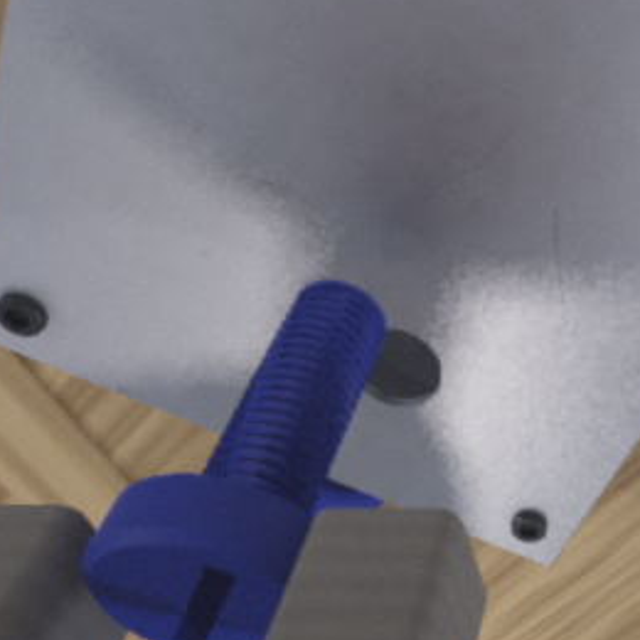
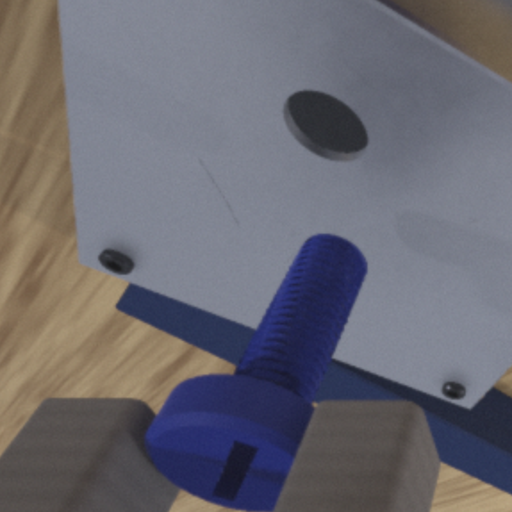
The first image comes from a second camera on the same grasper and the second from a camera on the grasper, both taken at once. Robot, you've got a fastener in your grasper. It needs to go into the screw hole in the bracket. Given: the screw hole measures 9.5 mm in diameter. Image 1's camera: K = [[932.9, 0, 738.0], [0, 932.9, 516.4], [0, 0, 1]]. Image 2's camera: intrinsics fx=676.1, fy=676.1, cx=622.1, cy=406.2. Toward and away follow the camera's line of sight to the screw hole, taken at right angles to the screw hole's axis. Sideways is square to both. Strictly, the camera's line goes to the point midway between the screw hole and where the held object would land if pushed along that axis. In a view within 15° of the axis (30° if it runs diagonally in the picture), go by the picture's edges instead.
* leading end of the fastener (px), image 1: (342, 314)
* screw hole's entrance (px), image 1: (395, 368)
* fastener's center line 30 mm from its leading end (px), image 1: (215, 584)
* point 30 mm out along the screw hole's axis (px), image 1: (314, 561)
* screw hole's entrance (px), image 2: (326, 127)
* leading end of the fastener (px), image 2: (335, 259)
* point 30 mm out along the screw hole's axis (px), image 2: (224, 331)
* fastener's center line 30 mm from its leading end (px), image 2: (242, 454)
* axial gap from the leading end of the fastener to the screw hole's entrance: 0.98 cm
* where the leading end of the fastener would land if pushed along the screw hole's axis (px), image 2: (358, 204)
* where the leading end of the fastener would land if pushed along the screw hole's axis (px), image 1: (369, 267)
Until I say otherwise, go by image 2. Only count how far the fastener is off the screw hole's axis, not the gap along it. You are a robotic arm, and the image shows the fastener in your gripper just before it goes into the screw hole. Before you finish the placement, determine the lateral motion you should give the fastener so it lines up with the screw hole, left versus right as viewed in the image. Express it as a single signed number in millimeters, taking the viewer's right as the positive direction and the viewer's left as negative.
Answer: -6.6 mm
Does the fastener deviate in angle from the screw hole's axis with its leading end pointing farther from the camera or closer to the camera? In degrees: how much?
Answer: farther, 10 deg
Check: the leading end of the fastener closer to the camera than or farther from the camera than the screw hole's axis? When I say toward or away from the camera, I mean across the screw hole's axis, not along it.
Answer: farther
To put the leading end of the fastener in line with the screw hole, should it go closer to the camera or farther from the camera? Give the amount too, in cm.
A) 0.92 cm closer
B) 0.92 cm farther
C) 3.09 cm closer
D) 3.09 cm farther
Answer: A
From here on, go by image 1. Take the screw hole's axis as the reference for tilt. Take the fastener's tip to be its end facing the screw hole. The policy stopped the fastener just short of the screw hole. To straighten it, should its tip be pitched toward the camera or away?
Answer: Its tip should be pitched away from the camera.
